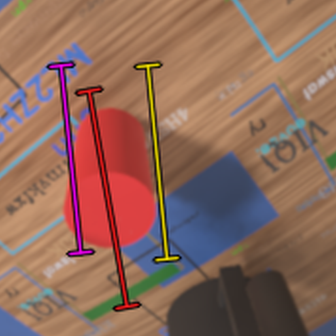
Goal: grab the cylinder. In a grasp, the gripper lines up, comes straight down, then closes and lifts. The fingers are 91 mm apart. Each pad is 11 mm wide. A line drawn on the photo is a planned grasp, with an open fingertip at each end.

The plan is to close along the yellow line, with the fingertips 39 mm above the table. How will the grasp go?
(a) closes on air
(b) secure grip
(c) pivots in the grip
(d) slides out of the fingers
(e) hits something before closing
d
